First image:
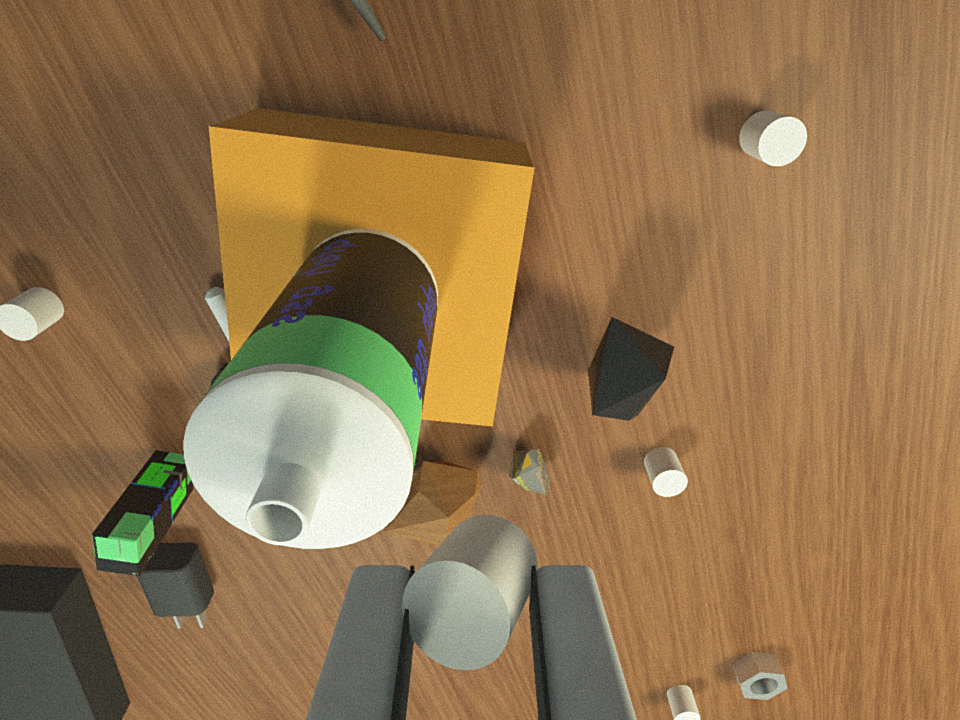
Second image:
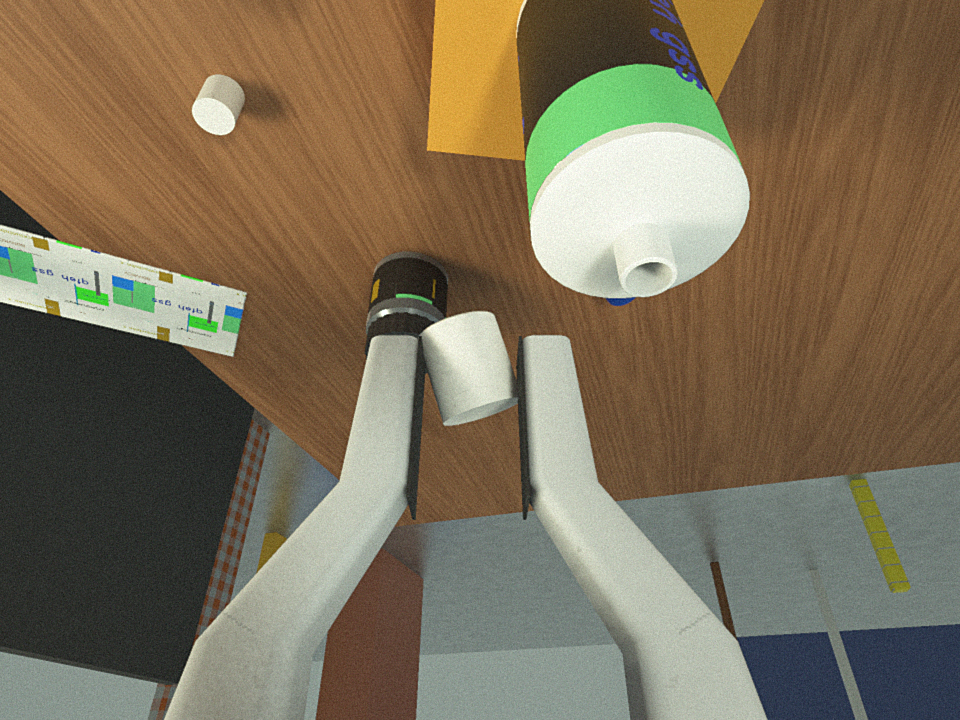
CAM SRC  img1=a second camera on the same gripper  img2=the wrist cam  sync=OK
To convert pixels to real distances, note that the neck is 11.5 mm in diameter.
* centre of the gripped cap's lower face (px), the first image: (491, 560)
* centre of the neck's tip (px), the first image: (276, 523)
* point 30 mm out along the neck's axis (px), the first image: (212, 681)
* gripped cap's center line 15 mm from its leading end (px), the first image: (460, 606)
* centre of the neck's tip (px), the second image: (648, 278)
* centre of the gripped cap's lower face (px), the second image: (456, 327)
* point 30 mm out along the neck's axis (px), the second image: (677, 404)
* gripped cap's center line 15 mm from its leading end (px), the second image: (479, 399)
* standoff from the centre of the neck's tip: 11 mm
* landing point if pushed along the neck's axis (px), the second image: (457, 287)
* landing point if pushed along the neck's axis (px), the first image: (490, 513)
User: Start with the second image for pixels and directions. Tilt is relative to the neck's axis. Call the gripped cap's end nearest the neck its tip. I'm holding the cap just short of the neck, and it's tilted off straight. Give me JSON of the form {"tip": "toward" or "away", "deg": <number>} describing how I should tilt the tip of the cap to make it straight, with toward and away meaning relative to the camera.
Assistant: {"tip": "away", "deg": 25}
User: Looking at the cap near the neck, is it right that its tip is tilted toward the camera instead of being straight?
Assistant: Yes
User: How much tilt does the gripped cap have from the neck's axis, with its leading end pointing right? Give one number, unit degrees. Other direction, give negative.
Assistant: -14
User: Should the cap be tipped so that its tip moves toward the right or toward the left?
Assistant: Its tip should move toward the right.
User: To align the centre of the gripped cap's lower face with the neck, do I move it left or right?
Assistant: right
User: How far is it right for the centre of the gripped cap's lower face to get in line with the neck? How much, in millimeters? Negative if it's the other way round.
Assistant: +39
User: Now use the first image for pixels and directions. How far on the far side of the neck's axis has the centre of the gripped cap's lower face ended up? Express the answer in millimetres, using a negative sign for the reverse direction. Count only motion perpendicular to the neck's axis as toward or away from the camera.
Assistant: -11
